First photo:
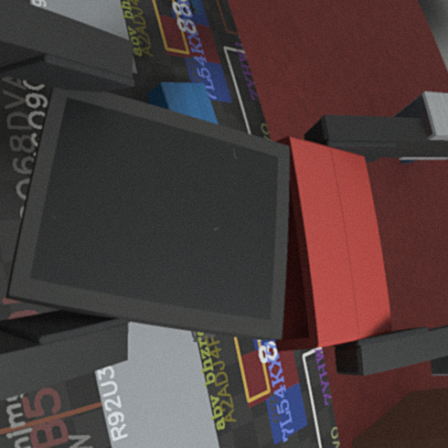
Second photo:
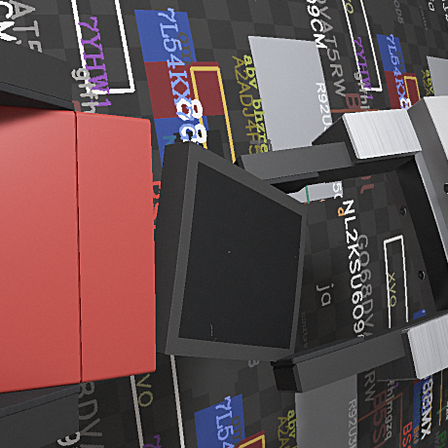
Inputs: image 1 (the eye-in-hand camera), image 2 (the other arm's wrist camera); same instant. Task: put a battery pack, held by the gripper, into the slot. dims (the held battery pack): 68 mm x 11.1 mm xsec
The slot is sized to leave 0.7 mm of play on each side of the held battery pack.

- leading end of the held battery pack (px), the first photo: [278, 241]
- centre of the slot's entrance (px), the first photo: [284, 243]
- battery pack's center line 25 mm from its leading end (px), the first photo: [214, 226]
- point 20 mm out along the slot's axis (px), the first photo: [245, 242]
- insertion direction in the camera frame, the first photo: [0.85, 0.10, 0.52]
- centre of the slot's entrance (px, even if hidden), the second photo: [136, 246]
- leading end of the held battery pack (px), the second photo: [165, 244]
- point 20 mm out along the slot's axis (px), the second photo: [186, 244]
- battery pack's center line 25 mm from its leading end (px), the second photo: [211, 258]
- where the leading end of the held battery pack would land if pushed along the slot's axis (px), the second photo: [143, 244]
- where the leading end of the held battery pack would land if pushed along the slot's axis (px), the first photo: [294, 241]
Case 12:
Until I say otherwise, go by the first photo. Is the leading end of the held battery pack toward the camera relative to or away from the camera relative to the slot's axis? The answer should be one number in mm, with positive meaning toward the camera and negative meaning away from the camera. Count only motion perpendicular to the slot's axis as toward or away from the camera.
4.5
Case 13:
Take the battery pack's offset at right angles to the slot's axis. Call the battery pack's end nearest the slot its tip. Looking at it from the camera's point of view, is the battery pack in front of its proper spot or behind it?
front
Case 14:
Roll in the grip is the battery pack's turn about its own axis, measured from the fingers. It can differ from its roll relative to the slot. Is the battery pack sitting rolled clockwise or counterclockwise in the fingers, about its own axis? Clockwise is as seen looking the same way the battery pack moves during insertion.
counterclockwise
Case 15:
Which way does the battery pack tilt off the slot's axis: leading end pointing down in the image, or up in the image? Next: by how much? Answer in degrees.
down, 8 deg
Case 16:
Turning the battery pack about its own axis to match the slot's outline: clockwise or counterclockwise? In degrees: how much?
counterclockwise, 1 deg
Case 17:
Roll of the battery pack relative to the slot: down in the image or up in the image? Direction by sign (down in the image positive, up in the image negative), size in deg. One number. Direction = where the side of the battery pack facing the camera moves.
1
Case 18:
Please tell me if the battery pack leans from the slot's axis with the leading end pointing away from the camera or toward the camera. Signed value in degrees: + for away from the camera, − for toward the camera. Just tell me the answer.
-16
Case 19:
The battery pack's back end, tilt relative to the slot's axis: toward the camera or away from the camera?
away
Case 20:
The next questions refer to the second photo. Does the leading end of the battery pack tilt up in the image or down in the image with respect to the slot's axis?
up
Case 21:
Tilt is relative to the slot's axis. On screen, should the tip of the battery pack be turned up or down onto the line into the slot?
down
